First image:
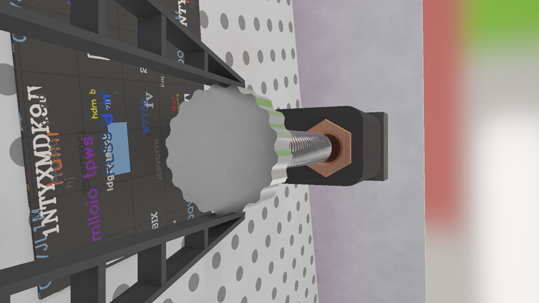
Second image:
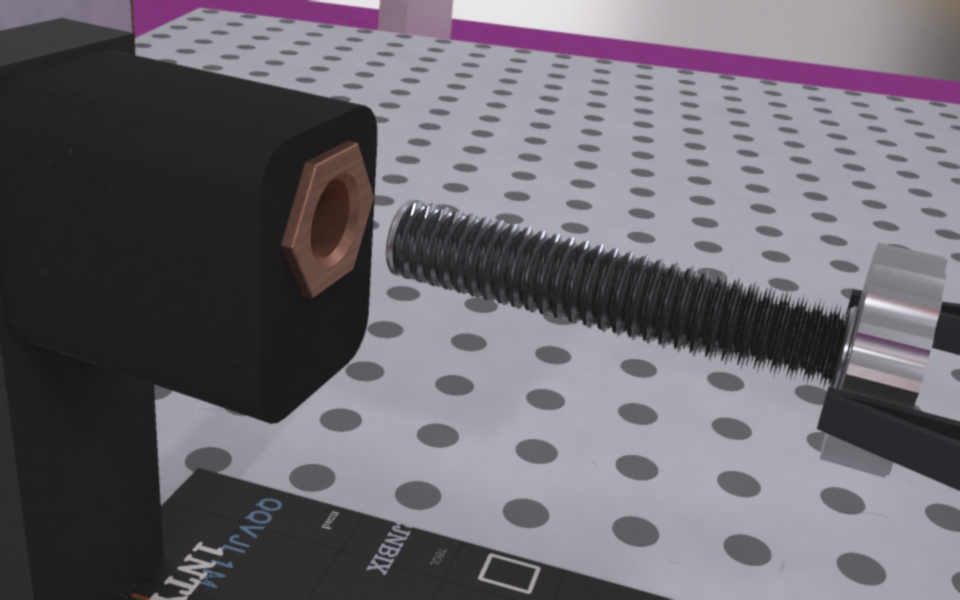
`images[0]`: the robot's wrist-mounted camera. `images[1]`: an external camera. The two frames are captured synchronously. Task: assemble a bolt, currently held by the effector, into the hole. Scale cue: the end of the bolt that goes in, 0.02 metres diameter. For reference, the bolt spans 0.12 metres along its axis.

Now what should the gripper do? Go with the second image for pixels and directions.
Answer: It's lined up and straight, so slide it straight in.
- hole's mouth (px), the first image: (325, 148)
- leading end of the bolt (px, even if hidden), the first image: (317, 148)
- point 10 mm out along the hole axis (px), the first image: (321, 148)
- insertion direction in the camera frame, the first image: [0.43, 0.00, 0.90]
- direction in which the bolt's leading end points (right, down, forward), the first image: [0.43, -0.01, 0.90]
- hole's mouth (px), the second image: (336, 220)
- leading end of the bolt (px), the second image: (402, 237)
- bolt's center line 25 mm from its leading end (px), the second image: (496, 261)
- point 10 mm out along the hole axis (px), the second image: (371, 229)
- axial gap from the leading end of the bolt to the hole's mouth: 19 mm
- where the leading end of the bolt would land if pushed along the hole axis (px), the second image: (336, 219)
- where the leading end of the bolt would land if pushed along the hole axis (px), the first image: (325, 148)
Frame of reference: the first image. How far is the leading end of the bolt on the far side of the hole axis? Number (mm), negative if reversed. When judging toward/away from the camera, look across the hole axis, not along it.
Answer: 0
